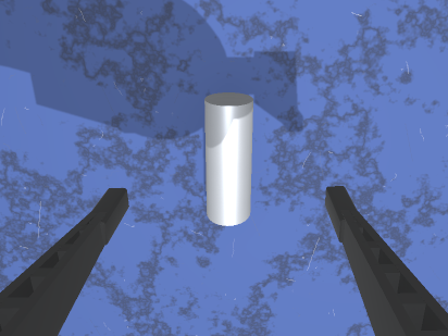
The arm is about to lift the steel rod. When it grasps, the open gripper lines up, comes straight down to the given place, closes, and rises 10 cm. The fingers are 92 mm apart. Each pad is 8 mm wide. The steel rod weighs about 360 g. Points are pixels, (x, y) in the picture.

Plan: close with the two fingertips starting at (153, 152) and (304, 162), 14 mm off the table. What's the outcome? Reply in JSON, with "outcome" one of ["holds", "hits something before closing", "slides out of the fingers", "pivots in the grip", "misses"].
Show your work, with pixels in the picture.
Way in: clear.
The fingers overlap it by 14 mm from their tips.
Width at the pads: 27 mm
Once gripped, the pads press on it about 5° from head-on.
Weight: about 360 g
Center of mass: (228, 158), 1 mm horizontally from the middle of where it's gripped
The pads can hold that.
Answer: {"outcome": "holds"}
